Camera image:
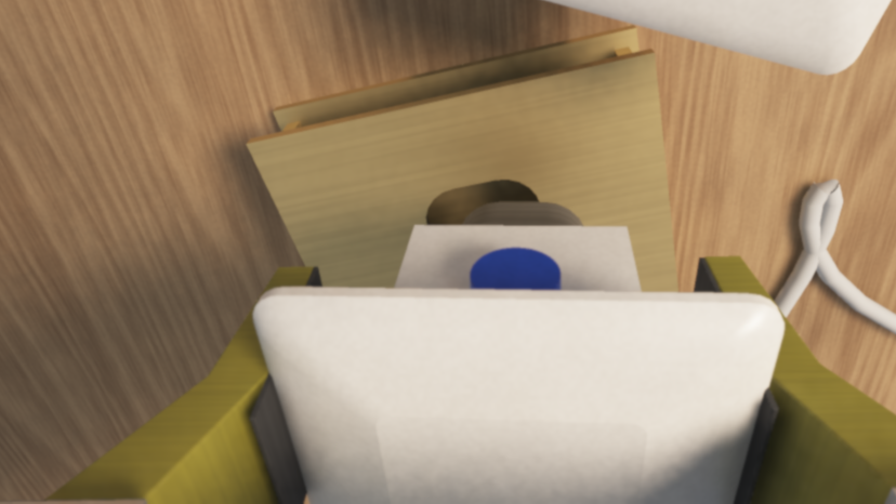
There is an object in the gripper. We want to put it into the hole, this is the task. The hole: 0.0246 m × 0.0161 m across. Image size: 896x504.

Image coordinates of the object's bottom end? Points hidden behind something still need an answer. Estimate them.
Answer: (522, 235)

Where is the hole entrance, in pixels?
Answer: (483, 216)

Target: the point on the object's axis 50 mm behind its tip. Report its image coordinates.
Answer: (512, 455)

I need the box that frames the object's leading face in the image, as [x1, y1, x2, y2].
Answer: [464, 201, 581, 266]

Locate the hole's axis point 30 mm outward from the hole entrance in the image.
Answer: (480, 310)

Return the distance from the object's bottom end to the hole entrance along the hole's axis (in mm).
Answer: 10.9 mm

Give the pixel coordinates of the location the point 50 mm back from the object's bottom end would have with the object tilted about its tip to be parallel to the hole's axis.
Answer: (537, 456)

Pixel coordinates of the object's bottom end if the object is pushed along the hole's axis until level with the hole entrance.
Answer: (520, 206)

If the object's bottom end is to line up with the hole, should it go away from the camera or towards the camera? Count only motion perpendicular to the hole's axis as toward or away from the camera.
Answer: away

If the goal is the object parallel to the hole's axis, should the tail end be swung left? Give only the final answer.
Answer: no

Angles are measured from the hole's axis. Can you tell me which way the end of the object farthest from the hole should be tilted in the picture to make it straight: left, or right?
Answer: Right

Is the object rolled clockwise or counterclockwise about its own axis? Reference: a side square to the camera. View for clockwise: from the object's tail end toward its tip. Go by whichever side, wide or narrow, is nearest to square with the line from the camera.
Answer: counterclockwise

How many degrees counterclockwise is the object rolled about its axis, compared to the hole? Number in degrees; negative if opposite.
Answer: -11.3

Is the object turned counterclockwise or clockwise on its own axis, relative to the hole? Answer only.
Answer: clockwise

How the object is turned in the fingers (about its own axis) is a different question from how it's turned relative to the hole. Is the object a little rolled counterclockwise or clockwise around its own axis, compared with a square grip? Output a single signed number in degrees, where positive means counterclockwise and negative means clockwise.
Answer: 0.0
